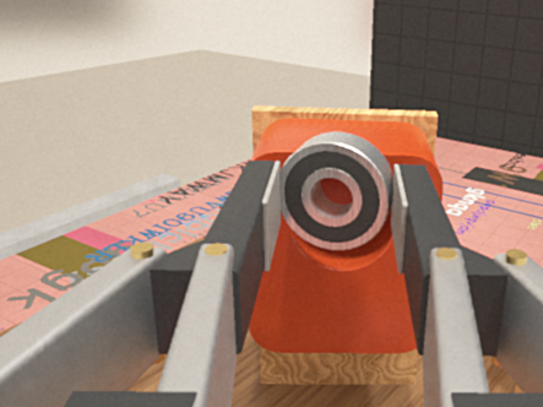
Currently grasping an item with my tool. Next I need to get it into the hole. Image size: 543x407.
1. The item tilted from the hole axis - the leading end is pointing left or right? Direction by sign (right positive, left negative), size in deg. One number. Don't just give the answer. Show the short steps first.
Leading end at (340, 185)
10 mm back along its center line: (332, 196)
If it were straight, that would be at (340, 197)
The difference has a component of 7.8 px left
At about 3.26 px/mm, that's 7.8 / 3.26 = 2.4 mm
Its tail end leans asin(2.4 / 10) = 14° that way, so its leading end points right
Final answer: 14
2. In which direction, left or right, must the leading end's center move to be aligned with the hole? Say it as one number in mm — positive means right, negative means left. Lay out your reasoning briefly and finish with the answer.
Leading end at (340, 185), hole at (342, 224)
Gap along the axis ≈ 9.6 mm
Pushed straight in, it lands at (341, 174)
Its miss has a component of 3.0 px left
Scale that way ≈ 2.93 px/mm
Offset = 3.0 / 2.93 = 1.0 mm
Final answer: 1.0
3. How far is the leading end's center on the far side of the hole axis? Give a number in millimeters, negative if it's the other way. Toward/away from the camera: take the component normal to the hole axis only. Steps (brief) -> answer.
Leading end at (340, 185), hole at (342, 224)
Gap along the axis ≈ 9.6 mm
Pushed straight in, it lands at (341, 174)
Its miss has a component of 49.9 px towards the camera
Scale that way ≈ 2.69 px/mm
Offset = 49.9 / 2.69 = 18.6 mm
Final answer: -18.6
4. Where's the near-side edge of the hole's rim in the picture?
(344, 176)
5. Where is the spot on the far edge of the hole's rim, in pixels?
(341, 269)
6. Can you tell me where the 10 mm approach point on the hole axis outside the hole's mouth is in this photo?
(342, 237)
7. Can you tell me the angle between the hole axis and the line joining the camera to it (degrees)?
25°
